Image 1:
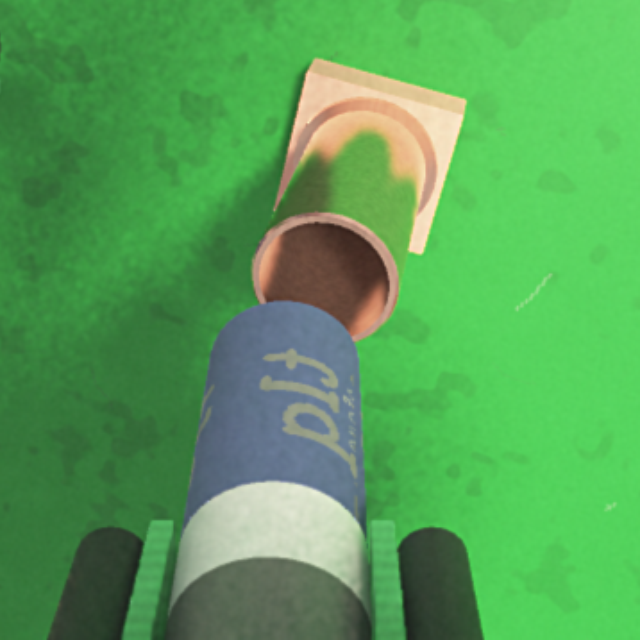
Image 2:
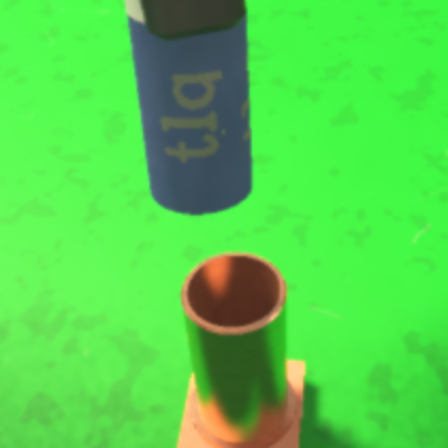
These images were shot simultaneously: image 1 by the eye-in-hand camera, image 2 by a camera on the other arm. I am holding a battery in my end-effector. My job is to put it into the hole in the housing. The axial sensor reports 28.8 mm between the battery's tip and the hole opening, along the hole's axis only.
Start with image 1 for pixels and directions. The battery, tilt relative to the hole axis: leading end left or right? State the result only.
Left
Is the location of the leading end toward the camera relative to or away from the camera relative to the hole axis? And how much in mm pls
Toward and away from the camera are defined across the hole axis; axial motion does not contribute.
Toward, 4 mm
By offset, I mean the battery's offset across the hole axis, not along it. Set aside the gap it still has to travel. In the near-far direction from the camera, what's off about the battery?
It's too near the camera.
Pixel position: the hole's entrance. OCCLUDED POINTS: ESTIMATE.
(323, 282)
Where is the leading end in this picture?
(284, 364)
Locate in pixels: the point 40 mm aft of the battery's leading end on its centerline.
(270, 615)
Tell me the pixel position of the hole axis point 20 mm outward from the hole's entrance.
(297, 355)
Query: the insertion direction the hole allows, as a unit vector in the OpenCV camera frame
[0.17, -0.34, 0.93]
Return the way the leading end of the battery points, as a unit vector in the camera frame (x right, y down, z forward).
[0.00, -0.36, 0.93]
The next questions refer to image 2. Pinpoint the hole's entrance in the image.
(233, 289)
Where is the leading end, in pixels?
(202, 187)
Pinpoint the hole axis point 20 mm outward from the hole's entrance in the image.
(227, 220)
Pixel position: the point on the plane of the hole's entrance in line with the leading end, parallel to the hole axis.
(213, 291)
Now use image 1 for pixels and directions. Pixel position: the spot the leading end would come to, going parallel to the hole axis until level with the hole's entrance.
(324, 256)
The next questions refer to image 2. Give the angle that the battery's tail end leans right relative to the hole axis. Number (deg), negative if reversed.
1
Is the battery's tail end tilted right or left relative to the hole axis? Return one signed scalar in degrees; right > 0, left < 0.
1
